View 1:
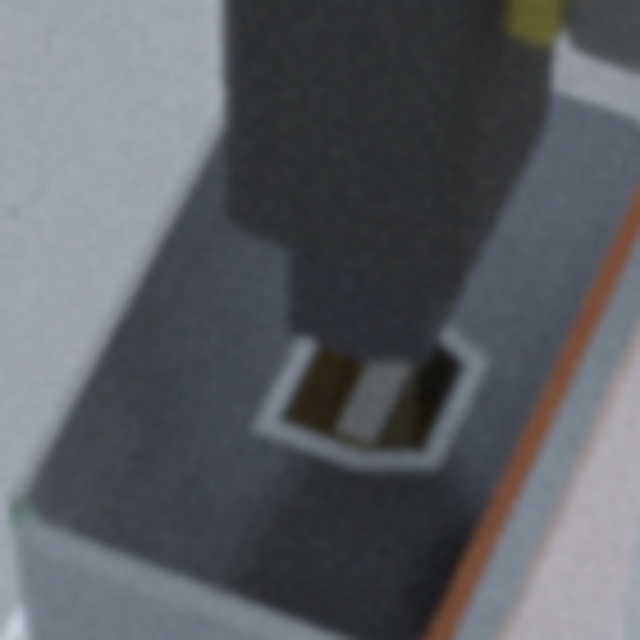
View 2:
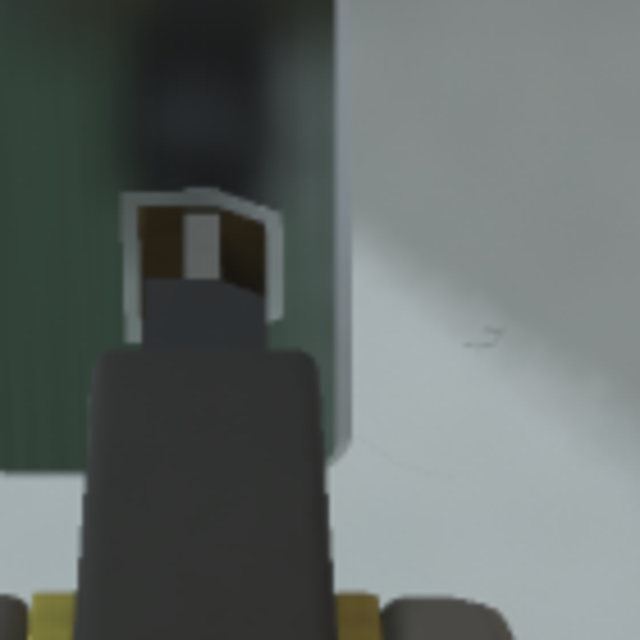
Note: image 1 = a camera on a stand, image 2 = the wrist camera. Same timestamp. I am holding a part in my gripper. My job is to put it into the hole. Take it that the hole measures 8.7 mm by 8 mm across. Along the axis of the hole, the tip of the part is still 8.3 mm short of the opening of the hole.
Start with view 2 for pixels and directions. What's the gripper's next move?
It's lined up and straight, so push it straight in.
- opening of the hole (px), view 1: (377, 383)
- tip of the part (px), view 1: (383, 301)
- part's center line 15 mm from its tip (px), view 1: (389, 136)
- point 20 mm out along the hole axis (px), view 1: (385, 173)
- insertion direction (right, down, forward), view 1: [0.00, 0.55, 0.84]
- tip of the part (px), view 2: (205, 335)
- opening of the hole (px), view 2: (202, 266)
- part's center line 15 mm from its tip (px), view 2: (205, 477)
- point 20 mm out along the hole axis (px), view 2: (202, 444)
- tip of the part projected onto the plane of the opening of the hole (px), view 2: (205, 266)
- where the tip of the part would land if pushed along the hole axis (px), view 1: (380, 384)
